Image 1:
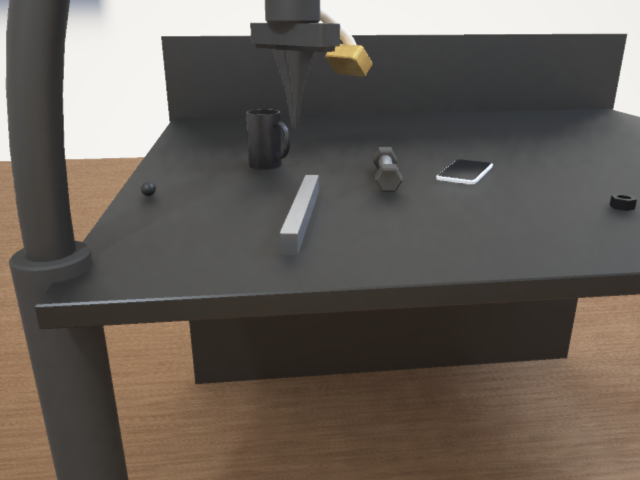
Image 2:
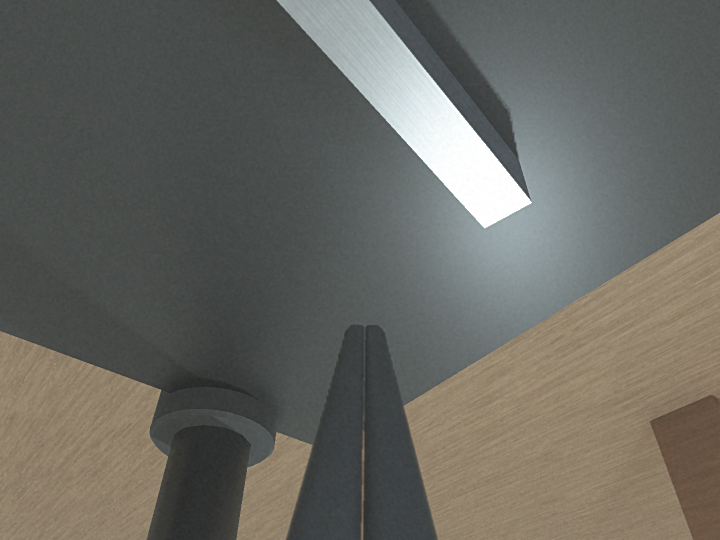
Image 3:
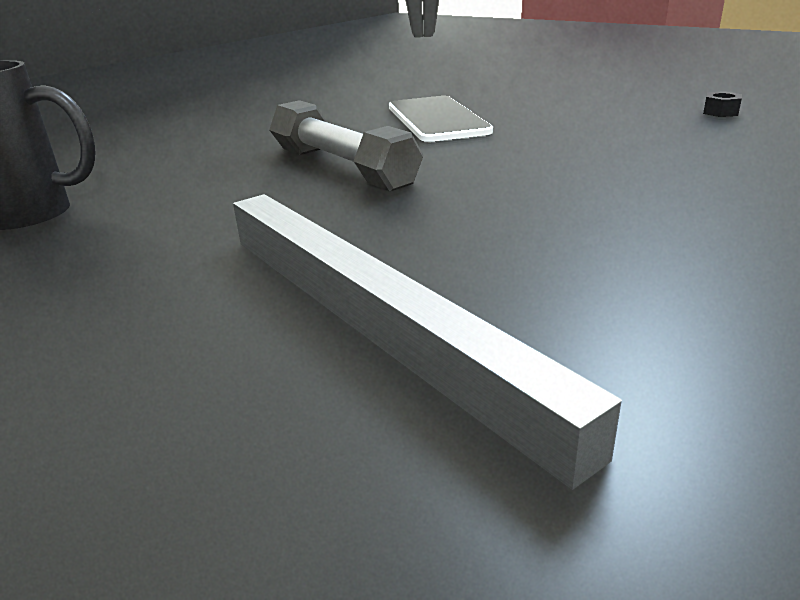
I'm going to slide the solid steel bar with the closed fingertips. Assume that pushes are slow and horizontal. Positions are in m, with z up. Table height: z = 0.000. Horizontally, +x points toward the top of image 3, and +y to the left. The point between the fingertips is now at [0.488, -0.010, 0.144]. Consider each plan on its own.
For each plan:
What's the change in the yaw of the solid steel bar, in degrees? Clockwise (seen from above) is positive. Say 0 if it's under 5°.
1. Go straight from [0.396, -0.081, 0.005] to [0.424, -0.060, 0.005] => 0
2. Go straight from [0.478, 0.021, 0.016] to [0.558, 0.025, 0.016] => 0
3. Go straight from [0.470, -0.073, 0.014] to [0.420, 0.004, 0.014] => 23
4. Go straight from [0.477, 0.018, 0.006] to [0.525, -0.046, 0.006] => -26
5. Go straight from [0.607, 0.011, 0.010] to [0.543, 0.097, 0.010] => -26
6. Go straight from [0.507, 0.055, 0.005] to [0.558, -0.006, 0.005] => 19
